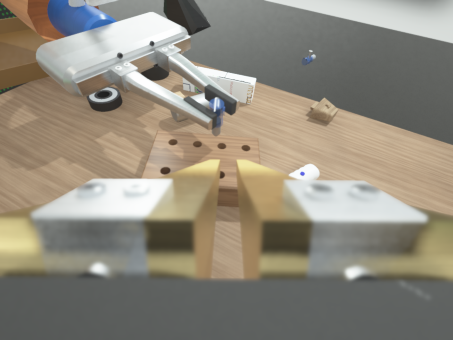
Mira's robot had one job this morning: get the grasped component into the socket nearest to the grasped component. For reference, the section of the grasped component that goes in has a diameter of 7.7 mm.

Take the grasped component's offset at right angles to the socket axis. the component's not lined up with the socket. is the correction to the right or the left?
to the right
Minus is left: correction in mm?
5.9 mm
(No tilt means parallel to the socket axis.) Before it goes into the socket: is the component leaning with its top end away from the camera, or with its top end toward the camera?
toward
